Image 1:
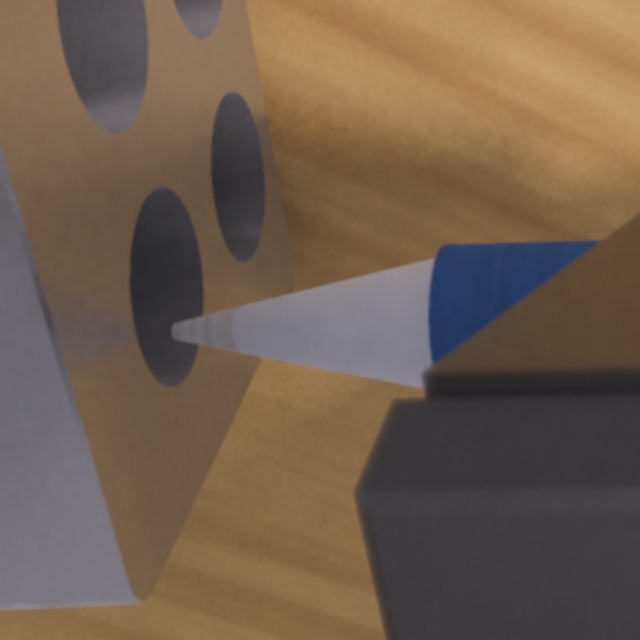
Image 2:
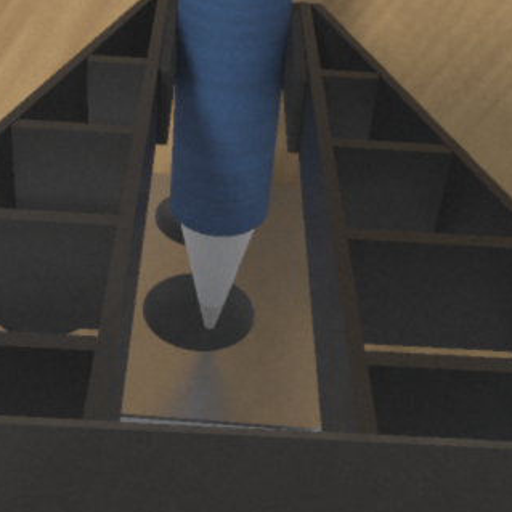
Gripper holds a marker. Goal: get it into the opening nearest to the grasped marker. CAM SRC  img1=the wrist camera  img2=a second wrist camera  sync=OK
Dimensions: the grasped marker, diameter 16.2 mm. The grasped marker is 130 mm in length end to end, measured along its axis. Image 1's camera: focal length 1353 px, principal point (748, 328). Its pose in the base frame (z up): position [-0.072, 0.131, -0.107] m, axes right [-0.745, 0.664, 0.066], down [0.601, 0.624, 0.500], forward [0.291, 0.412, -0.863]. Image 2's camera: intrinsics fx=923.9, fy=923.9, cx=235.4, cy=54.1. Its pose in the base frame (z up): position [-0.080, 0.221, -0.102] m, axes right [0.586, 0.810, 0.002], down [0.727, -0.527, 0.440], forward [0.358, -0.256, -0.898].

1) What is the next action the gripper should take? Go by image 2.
Swing the marker's rear end 4 deg away from the camera, pivoting on its leading end. Shift the marker 2.2 mm left and 5.9 mm away from the camera. Then push it straight in.

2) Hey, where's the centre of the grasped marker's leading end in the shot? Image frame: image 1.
(175, 331)

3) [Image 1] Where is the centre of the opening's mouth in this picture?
(169, 287)

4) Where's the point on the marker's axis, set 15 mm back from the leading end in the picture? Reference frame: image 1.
(322, 327)

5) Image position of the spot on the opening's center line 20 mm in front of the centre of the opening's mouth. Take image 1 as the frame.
(364, 282)

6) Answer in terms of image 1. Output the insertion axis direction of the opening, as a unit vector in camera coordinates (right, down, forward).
[-1.00, 0.03, -0.06]

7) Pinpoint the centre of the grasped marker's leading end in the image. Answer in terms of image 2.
(209, 325)

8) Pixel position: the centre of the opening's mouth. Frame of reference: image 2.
(199, 310)

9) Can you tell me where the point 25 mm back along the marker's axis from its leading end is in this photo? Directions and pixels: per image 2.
(218, 217)

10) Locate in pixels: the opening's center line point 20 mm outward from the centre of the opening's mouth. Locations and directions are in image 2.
(209, 222)

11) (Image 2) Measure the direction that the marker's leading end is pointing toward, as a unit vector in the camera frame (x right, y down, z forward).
[-0.07, 0.86, 0.50]

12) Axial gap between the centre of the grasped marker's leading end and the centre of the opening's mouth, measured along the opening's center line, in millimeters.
2.0 mm

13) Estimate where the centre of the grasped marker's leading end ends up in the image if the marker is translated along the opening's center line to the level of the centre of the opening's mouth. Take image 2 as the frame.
(208, 334)

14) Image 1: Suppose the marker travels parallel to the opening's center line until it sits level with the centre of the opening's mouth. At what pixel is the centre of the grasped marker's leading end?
(155, 332)
